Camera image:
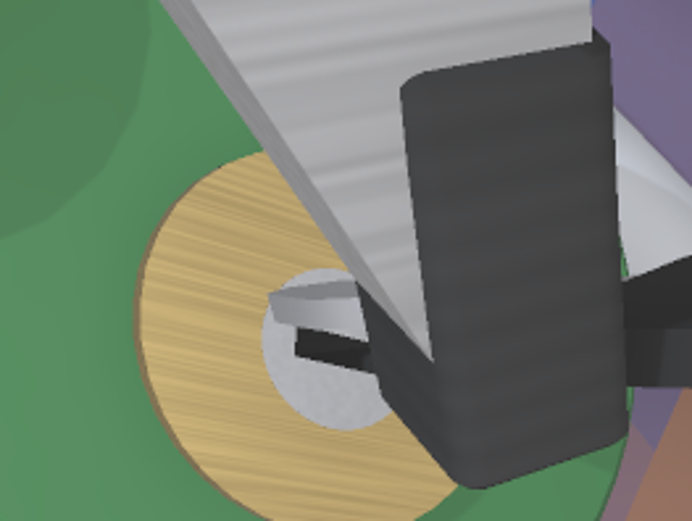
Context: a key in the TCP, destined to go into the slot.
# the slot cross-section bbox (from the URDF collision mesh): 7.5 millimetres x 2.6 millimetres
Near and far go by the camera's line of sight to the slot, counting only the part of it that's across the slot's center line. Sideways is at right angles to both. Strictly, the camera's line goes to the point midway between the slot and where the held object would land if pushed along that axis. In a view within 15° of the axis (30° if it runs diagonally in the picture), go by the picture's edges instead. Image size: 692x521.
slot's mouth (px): x=339, y=350
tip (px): x=281, y=304
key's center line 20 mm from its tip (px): x=505, y=303
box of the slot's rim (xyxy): [293, 324, 382, 375]
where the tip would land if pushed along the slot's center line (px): x=236, y=313
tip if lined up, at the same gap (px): x=387, y=345
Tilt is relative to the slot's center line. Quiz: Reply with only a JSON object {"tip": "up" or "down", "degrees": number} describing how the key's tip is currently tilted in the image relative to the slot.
{"tip": "up", "degrees": 6}
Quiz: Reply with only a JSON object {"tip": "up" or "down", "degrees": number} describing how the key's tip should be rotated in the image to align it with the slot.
{"tip": "down", "degrees": 6}
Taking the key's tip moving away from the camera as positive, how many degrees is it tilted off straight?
-21°
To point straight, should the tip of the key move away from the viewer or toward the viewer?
away
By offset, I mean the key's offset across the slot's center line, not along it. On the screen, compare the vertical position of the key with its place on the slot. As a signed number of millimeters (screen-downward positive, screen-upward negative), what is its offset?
-3.9 mm
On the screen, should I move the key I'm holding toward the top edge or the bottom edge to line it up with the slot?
bottom
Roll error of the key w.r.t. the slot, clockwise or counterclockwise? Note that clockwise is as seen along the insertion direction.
counterclockwise
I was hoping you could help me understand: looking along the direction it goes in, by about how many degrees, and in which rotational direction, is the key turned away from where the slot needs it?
27° counterclockwise
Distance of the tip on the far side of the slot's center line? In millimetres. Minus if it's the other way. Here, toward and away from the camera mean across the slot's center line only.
-7.6
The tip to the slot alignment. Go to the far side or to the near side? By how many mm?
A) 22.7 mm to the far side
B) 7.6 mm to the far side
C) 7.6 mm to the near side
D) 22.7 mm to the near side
B
